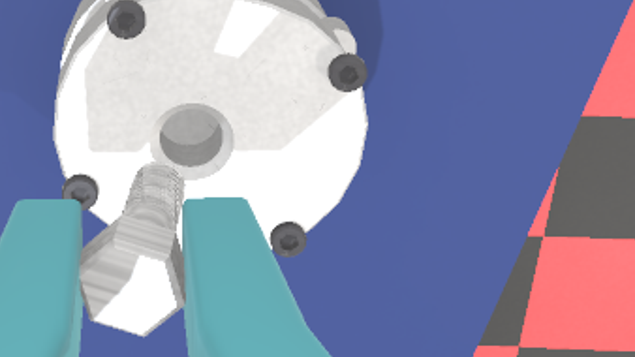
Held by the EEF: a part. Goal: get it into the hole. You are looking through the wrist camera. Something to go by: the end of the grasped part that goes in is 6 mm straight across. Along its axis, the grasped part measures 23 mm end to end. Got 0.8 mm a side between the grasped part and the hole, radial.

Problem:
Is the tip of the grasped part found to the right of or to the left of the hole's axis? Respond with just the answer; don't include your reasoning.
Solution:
left
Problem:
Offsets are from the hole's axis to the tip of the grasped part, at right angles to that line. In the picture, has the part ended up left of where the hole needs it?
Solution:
Yes
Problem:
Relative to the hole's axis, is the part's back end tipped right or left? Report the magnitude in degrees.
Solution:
left, 9 deg
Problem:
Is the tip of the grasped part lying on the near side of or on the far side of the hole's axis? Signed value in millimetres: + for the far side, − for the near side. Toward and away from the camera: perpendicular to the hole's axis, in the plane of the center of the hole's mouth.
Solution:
0.4
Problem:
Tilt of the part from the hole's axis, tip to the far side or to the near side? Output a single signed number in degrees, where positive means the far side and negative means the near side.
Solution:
1
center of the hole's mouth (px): (191, 142)
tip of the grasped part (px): (159, 184)
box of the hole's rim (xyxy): [160, 113, 223, 171]
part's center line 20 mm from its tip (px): (132, 275)
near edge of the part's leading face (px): (157, 160)
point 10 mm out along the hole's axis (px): (196, 180)
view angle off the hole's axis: 25 deg
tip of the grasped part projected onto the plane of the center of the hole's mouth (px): (157, 148)
